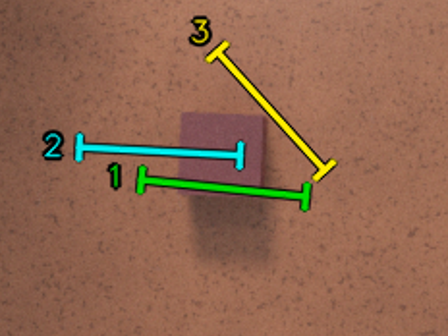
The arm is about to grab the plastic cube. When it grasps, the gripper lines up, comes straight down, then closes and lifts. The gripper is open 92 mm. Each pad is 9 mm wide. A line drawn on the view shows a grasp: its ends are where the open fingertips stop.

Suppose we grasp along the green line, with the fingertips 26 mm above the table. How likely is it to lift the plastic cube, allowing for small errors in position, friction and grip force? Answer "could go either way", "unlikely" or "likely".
likely
